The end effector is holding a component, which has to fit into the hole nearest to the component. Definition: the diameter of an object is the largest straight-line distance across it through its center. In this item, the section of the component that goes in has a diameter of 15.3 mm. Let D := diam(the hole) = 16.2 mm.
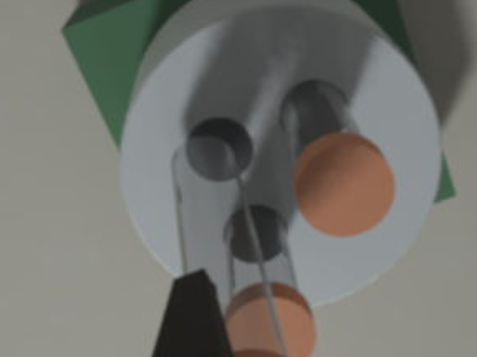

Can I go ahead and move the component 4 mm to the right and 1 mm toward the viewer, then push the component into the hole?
Not yet. Tilt the component's rear end 4 deg to the left and 5 deg toward the viewer, pivoting on its tip. Then make that move, and slide it straight in.

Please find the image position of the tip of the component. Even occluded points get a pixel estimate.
(203, 165)

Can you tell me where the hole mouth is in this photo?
(219, 150)

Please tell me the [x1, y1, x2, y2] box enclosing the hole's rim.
[185, 117, 253, 182]

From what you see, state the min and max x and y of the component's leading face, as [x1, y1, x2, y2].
[173, 137, 233, 191]

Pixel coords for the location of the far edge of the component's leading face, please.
(204, 191)

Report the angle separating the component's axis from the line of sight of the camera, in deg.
25 deg

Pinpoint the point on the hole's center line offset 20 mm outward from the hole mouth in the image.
(221, 179)

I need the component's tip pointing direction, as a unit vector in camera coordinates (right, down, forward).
[-0.13, -0.52, 0.85]

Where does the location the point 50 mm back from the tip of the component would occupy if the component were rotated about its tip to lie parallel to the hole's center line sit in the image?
(204, 258)

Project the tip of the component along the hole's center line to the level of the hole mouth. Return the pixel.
(203, 155)
